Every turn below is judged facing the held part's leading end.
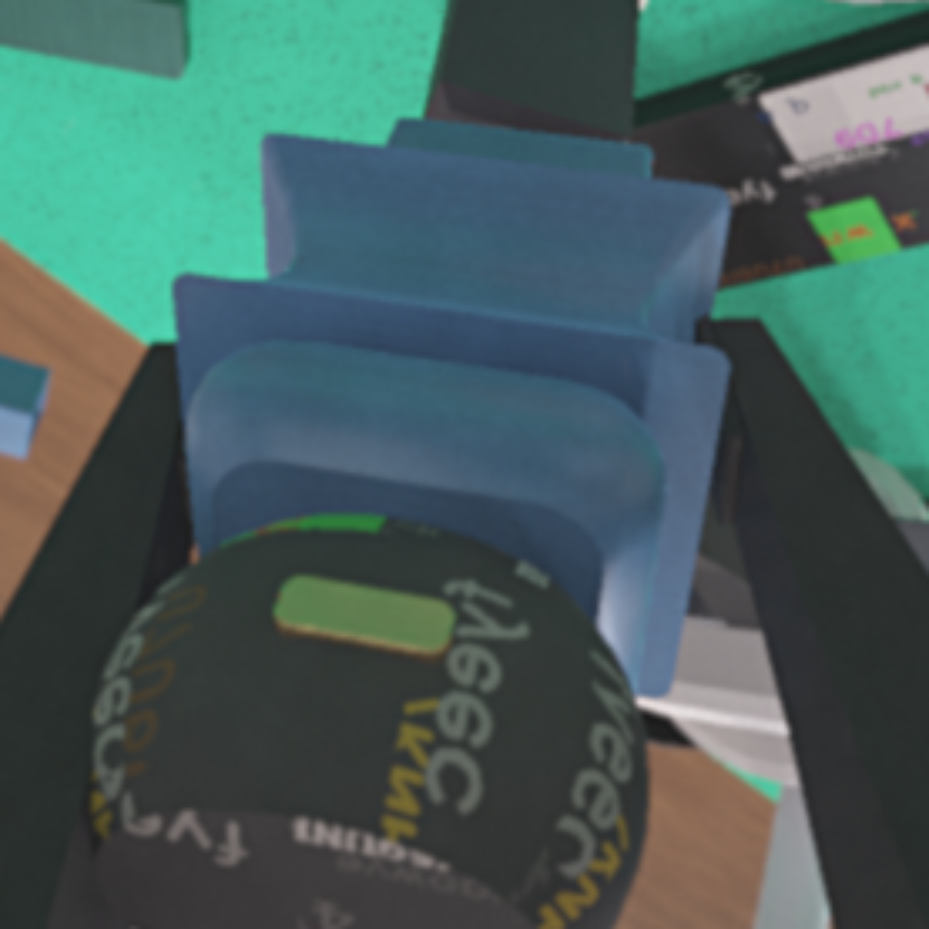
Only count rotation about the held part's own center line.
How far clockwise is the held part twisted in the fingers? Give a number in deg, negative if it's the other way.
-3.8
